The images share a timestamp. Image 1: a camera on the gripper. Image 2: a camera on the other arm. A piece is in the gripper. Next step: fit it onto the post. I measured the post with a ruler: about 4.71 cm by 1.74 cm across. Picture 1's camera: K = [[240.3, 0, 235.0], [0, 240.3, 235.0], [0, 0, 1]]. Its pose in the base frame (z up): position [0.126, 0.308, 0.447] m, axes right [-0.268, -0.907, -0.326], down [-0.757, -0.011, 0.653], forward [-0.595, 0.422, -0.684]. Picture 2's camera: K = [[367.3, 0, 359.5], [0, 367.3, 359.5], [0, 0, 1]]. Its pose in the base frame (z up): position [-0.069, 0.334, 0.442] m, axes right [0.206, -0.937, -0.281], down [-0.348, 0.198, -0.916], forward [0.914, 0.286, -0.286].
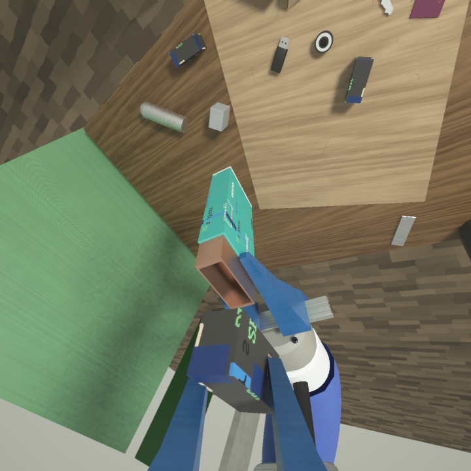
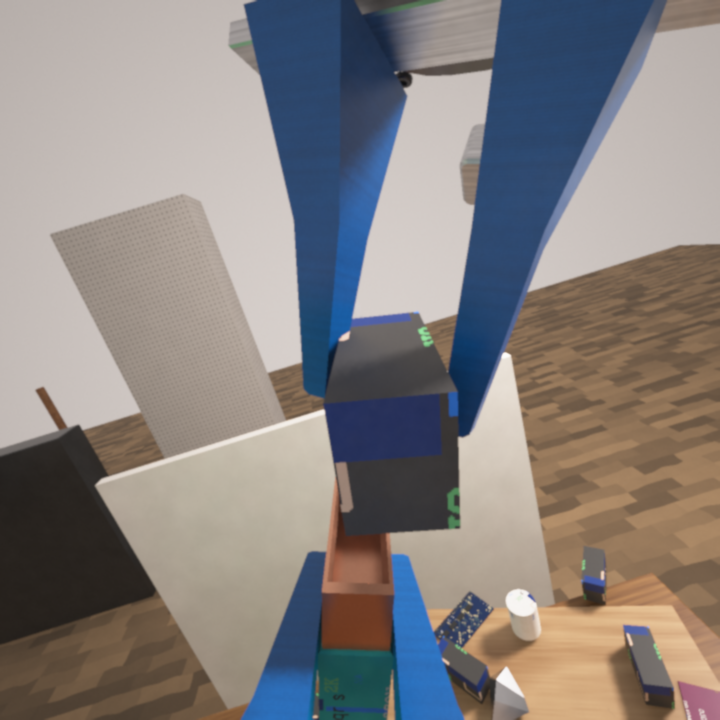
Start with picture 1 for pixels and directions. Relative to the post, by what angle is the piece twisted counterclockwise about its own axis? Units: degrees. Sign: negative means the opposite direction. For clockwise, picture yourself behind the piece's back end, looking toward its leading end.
-1
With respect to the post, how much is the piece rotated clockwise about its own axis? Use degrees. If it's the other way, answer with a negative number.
1
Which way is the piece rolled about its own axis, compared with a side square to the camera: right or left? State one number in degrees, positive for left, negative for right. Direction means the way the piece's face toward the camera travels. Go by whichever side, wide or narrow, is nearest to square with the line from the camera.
28
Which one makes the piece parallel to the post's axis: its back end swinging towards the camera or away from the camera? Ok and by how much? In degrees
4° towards
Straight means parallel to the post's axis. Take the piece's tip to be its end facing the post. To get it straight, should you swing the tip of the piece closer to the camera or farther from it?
farther
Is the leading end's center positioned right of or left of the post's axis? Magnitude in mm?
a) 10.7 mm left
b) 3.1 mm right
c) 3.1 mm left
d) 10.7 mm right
d
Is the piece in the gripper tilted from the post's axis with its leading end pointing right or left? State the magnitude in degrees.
7° right
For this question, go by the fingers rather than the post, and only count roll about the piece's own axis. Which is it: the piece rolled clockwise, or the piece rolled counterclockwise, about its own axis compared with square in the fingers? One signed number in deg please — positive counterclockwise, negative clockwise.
26
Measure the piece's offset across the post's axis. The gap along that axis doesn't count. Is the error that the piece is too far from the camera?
Yes
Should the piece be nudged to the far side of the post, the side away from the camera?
No
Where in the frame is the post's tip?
(227, 286)
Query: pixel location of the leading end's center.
(244, 335)
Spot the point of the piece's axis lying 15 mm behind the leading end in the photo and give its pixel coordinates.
(240, 365)
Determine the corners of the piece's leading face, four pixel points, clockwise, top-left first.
(203, 312), (242, 307), (279, 354), (246, 356)
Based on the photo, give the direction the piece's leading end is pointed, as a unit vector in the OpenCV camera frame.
[0.15, -0.67, 0.73]
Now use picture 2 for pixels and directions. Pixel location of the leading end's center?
(394, 451)
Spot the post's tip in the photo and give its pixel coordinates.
(359, 518)
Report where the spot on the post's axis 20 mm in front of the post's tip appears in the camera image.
(361, 462)
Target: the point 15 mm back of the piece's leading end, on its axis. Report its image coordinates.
(389, 397)
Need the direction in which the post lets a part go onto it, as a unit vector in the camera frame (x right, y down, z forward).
[-0.03, 0.93, 0.36]
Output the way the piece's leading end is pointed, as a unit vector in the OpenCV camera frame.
[0.12, 0.93, 0.36]
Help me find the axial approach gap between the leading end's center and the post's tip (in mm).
29.6
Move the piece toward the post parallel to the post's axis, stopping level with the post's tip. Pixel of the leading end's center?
(387, 541)
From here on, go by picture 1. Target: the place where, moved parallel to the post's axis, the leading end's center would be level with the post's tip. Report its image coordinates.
(244, 290)
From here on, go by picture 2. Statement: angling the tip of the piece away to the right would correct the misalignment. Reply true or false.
false
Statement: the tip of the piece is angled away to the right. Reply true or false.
true
